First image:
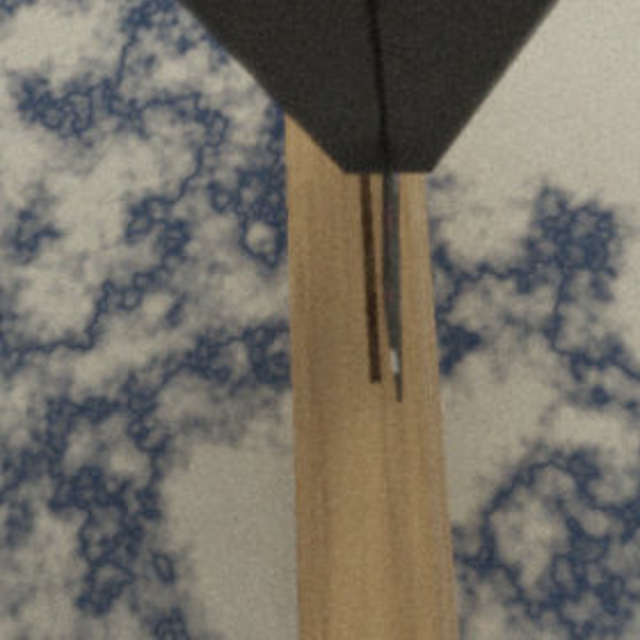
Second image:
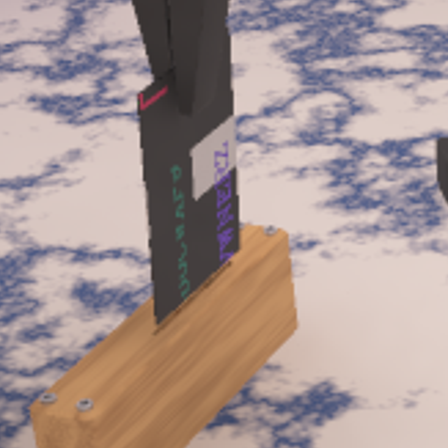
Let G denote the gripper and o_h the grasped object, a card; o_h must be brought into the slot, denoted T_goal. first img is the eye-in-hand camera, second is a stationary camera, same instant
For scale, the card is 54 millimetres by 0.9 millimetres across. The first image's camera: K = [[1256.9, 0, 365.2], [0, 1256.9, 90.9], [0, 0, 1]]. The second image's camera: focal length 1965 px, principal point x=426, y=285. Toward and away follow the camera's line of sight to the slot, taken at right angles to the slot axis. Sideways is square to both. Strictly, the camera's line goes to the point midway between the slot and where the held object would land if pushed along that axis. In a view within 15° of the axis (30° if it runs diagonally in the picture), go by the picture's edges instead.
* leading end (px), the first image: x=398, y=255
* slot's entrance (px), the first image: x=368, y=241
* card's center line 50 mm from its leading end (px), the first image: x=391, y=173
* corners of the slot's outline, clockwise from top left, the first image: x=355, y=114, x=366, y=112, x=381, y=381, x=369, y=382
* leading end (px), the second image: x=199, y=286
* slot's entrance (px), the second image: x=193, y=297
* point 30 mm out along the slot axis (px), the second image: x=183, y=218
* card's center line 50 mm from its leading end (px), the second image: x=191, y=158
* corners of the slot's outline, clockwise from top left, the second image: x=151, y=333, x=228, y=261, x=234, y=262, x=156, y=334
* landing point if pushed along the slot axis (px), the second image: x=202, y=307
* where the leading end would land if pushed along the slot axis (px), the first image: x=403, y=267

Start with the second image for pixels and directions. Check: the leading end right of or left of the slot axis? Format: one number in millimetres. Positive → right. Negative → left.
2.4

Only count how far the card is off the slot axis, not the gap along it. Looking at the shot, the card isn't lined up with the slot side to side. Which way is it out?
Right

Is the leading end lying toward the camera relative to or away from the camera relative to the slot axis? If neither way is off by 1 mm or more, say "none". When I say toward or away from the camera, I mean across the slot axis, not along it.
toward

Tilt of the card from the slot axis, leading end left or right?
left

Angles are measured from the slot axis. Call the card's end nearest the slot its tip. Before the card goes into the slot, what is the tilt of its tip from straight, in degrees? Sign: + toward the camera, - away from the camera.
-6°

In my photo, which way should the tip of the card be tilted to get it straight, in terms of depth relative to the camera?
Toward the camera

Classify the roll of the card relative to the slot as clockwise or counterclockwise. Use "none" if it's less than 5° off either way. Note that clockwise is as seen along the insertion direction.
none

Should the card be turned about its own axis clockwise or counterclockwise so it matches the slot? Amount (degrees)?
counterclockwise, 3°

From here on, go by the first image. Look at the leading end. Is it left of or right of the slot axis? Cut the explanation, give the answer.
right
